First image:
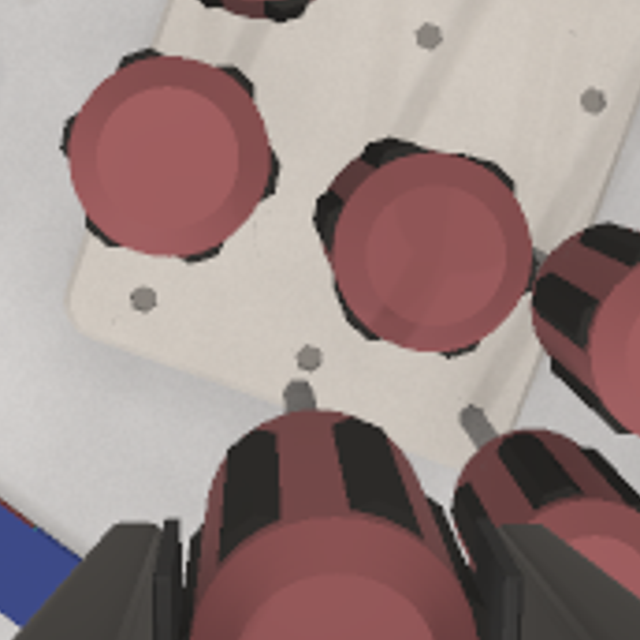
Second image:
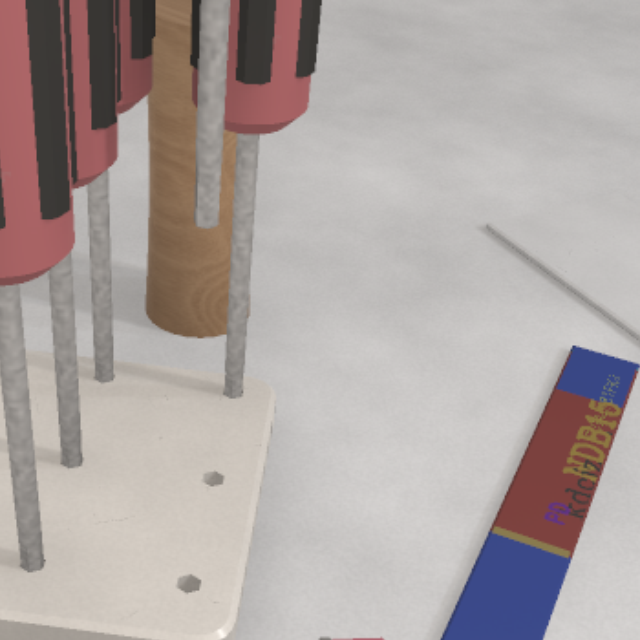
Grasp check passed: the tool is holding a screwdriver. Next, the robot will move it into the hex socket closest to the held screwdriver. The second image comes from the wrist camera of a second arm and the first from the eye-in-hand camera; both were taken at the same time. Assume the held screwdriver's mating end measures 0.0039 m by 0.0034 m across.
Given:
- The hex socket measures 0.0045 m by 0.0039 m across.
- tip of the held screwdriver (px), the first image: (298, 392)
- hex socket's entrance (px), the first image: (309, 358)
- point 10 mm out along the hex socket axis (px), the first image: (311, 368)
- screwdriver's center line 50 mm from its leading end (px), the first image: (310, 479)
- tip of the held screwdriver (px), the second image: (206, 223)
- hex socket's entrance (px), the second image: (213, 478)
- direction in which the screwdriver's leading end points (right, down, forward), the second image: [-0.07, 0.75, 0.66]
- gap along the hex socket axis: 54.0 mm
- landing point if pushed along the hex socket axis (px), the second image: (196, 491)
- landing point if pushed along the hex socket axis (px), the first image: (290, 335)
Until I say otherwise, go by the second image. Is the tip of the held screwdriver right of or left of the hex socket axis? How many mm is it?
left, 2.9 mm
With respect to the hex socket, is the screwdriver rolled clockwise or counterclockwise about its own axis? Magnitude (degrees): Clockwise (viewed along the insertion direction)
Hard to tell from this view: probably between 5° clockwise and 27° counterclockwise. I'd look again from closer, or from another side.
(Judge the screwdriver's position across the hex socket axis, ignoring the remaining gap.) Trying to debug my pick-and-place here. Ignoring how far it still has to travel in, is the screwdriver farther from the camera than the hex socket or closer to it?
Closer
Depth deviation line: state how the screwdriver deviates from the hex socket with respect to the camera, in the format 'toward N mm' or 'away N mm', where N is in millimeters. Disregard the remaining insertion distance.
toward 3.7 mm
